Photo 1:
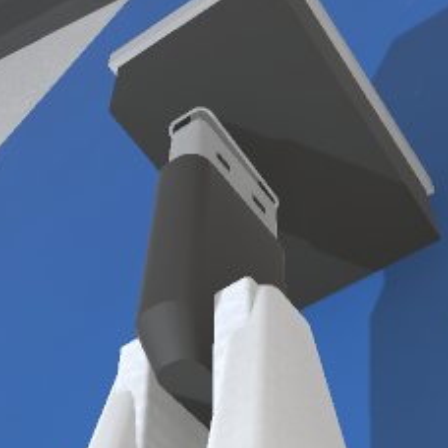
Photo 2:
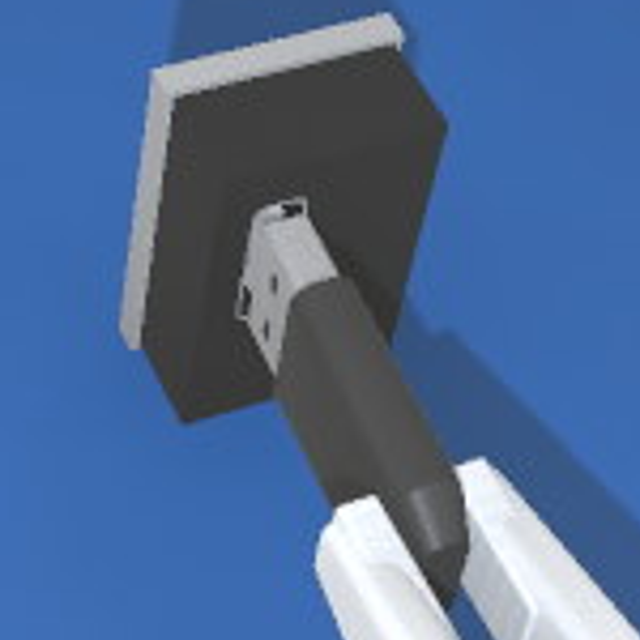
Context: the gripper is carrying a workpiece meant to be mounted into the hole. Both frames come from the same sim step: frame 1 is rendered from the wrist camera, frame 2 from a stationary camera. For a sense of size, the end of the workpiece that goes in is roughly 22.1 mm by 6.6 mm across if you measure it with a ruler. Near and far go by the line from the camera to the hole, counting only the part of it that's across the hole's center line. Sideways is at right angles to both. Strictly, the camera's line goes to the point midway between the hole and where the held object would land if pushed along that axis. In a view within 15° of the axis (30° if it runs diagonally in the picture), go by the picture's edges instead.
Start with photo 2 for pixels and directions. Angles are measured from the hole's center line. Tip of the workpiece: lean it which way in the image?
Left
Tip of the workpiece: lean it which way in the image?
Left
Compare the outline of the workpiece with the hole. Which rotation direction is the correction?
Clockwise
